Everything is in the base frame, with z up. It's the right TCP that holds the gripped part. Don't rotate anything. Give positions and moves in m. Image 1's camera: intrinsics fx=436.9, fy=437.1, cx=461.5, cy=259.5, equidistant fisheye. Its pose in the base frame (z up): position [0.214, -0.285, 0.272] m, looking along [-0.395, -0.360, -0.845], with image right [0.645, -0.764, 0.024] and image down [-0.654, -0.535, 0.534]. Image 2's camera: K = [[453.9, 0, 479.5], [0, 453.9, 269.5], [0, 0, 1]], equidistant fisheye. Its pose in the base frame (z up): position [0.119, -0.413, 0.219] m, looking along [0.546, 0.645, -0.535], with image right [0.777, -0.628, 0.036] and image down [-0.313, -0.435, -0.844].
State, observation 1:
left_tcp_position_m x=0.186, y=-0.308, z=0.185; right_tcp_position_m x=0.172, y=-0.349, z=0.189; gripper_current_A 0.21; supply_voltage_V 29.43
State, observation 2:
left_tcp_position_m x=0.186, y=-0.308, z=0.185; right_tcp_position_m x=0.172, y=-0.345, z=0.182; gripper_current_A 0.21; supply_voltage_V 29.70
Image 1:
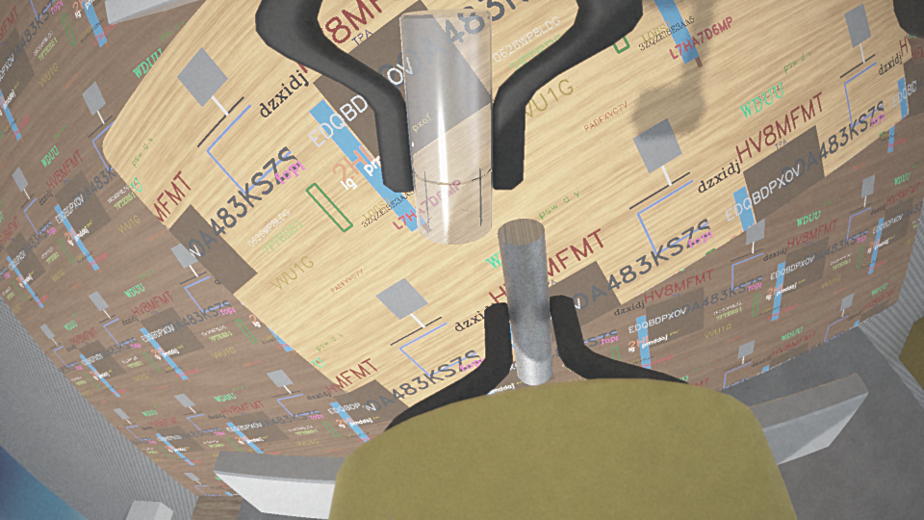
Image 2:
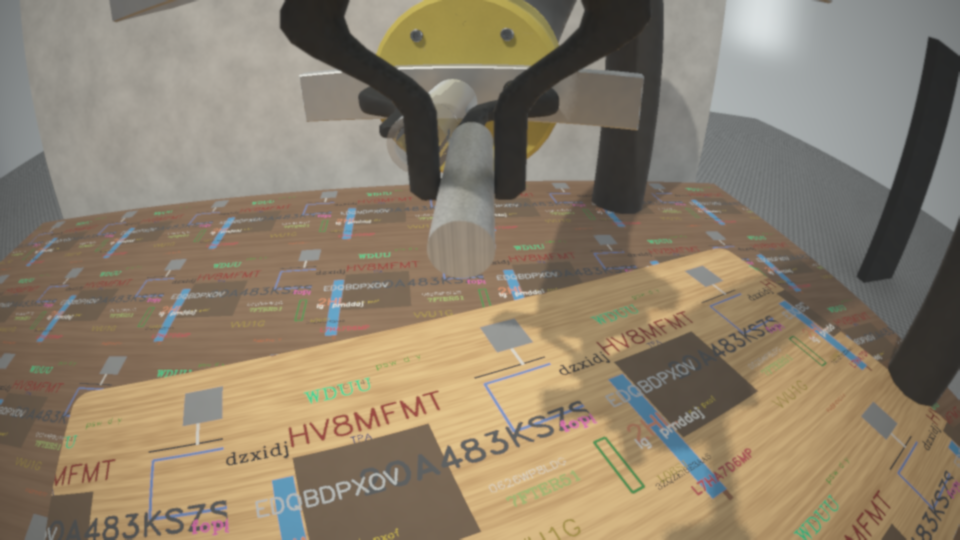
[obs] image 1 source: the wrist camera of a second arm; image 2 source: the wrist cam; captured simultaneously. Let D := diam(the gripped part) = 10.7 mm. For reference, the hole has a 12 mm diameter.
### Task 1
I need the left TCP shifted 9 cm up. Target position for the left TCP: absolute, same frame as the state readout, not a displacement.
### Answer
x=0.186, y=-0.308, z=0.275

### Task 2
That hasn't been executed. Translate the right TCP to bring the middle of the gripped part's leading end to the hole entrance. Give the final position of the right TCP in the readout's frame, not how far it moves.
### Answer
x=0.163, y=-0.333, z=0.180

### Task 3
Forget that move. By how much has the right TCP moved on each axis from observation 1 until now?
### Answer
x=0.000, y=0.004, z=-0.007
